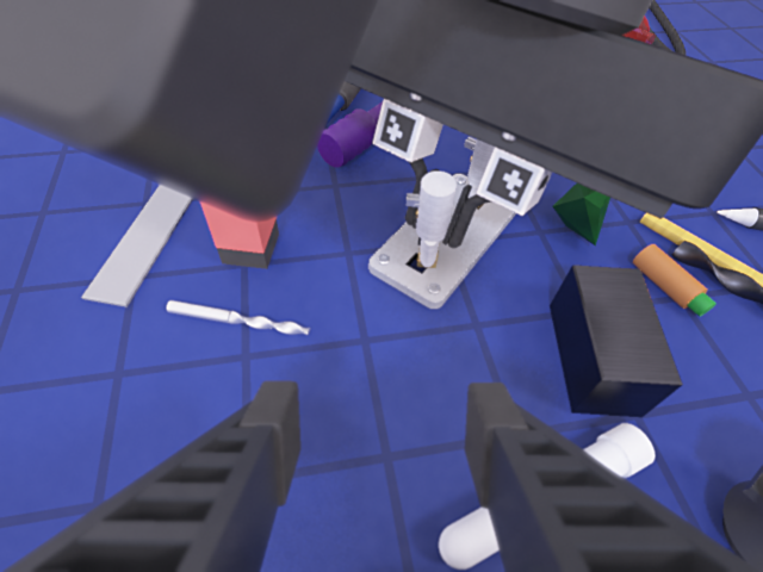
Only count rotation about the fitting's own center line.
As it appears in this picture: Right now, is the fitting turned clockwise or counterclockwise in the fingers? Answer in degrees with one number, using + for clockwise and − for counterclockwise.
-28
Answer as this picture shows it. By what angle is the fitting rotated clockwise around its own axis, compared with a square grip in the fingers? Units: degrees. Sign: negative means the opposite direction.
-28
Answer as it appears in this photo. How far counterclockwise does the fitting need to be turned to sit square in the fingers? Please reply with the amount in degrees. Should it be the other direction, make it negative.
-28
